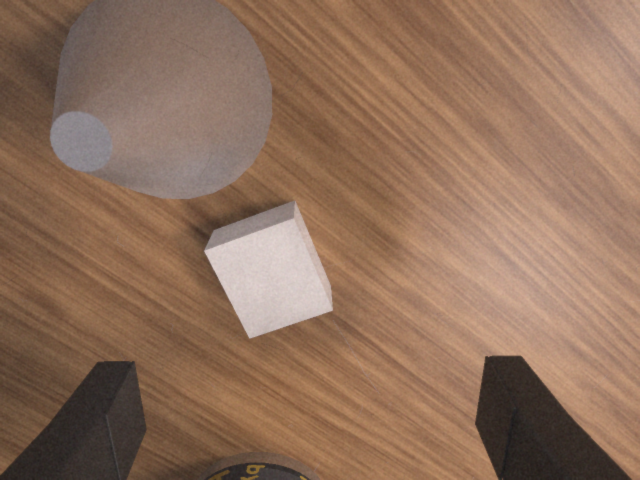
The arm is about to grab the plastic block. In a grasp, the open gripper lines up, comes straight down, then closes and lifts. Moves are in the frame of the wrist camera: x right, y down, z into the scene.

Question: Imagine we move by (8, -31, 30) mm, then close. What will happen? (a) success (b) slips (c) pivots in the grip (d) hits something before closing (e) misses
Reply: a
